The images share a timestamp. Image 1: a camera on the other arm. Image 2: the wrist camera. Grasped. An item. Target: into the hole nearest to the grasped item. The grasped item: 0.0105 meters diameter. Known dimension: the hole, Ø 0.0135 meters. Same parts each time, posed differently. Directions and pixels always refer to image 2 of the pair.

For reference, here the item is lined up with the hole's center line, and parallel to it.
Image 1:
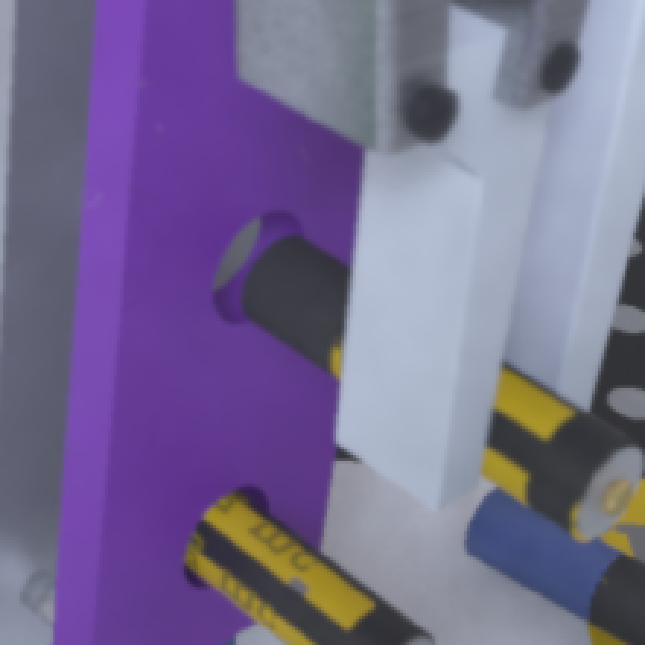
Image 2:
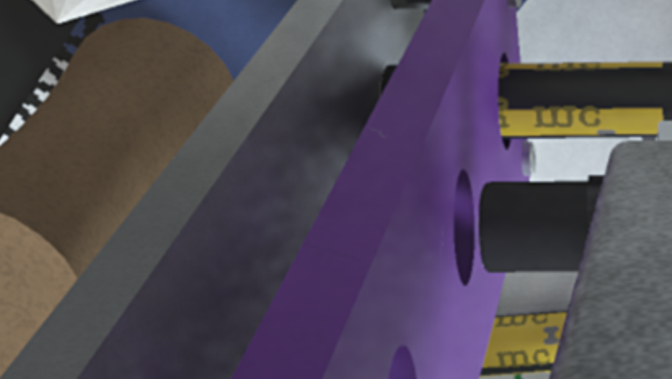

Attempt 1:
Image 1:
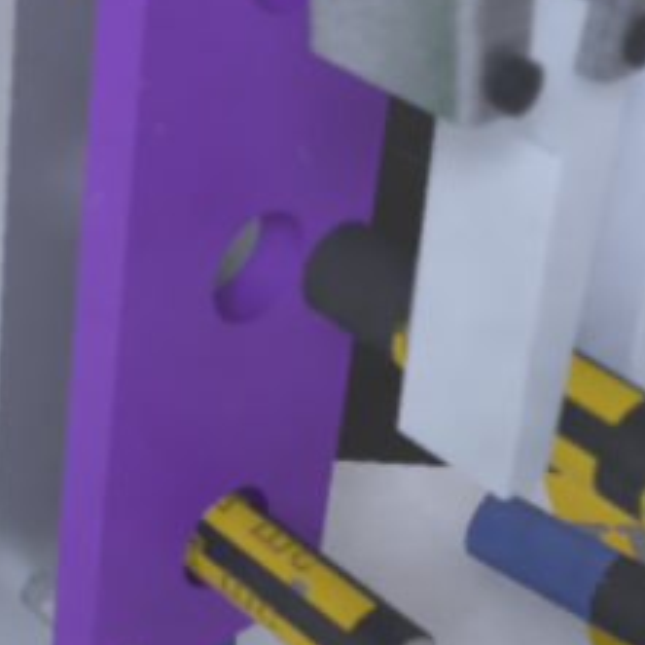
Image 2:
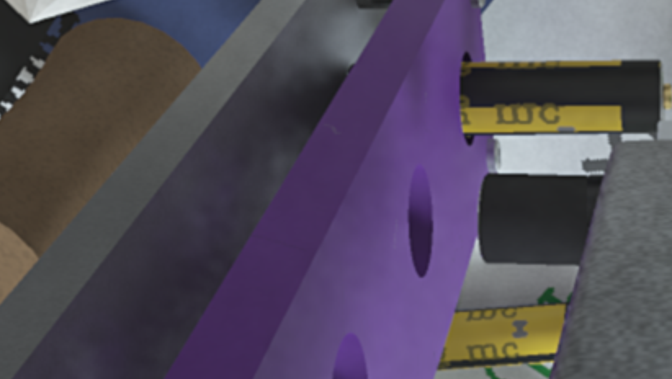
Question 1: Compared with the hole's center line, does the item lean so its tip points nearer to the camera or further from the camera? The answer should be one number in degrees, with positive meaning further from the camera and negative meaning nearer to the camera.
0
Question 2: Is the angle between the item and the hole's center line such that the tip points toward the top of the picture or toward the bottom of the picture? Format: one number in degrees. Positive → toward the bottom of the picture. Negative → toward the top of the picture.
-2
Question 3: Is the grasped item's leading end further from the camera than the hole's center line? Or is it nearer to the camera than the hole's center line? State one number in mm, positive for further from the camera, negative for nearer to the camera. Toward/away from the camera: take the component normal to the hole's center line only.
-4.7

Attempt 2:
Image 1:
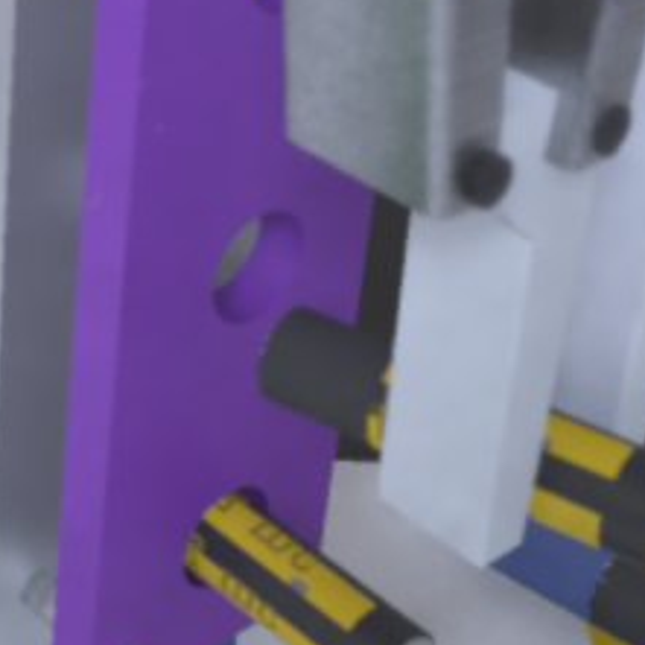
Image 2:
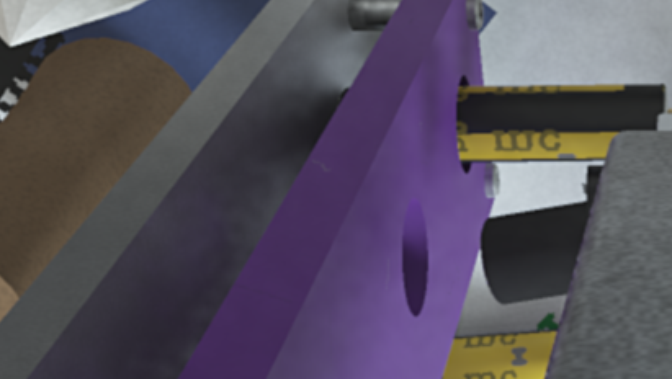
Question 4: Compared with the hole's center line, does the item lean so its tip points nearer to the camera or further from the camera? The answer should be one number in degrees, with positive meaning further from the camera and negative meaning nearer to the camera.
8
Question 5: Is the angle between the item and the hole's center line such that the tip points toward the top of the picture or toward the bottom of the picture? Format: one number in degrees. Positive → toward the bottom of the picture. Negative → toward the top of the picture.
8
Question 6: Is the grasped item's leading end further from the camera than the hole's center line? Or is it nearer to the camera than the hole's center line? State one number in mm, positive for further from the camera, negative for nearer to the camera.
6.0
